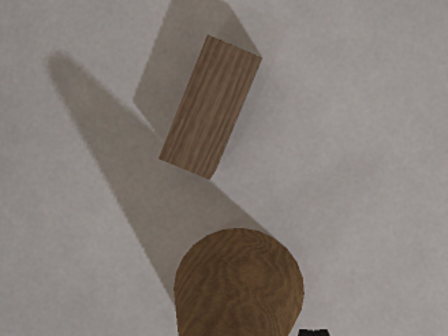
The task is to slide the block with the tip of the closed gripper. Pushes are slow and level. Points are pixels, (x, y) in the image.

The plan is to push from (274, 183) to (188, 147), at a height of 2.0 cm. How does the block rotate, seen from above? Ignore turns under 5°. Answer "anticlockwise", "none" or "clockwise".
clockwise
